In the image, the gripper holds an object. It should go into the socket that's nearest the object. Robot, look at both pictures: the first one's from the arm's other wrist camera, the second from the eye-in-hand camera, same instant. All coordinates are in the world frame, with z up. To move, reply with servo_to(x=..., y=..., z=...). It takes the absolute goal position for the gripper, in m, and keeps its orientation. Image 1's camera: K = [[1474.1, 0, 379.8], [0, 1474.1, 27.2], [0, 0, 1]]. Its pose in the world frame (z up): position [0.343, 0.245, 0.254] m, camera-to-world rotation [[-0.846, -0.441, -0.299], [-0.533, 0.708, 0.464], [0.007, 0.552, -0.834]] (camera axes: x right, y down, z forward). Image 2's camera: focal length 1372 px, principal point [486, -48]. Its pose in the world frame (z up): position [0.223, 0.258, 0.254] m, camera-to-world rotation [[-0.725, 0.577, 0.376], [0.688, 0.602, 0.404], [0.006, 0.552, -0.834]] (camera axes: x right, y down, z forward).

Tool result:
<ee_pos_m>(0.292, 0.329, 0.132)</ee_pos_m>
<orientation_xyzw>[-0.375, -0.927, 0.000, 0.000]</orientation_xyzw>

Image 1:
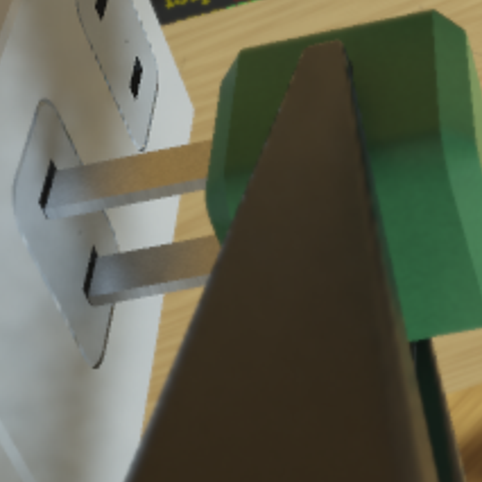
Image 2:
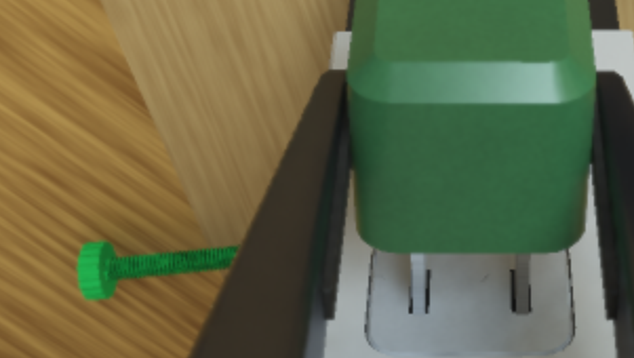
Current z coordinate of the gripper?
0.132 m
